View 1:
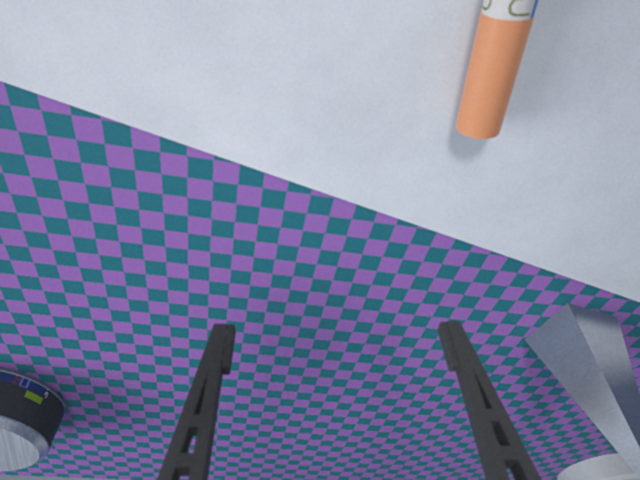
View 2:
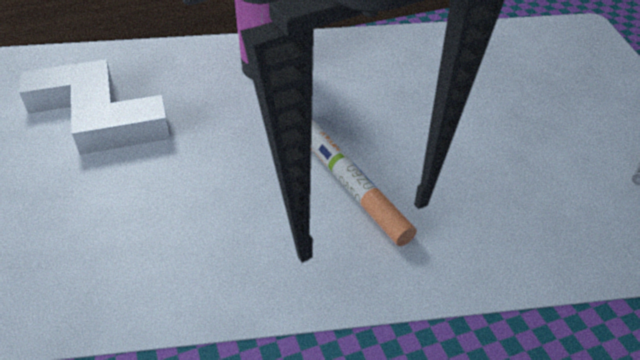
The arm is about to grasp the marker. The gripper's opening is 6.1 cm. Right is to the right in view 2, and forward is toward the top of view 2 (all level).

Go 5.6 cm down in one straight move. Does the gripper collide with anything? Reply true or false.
false
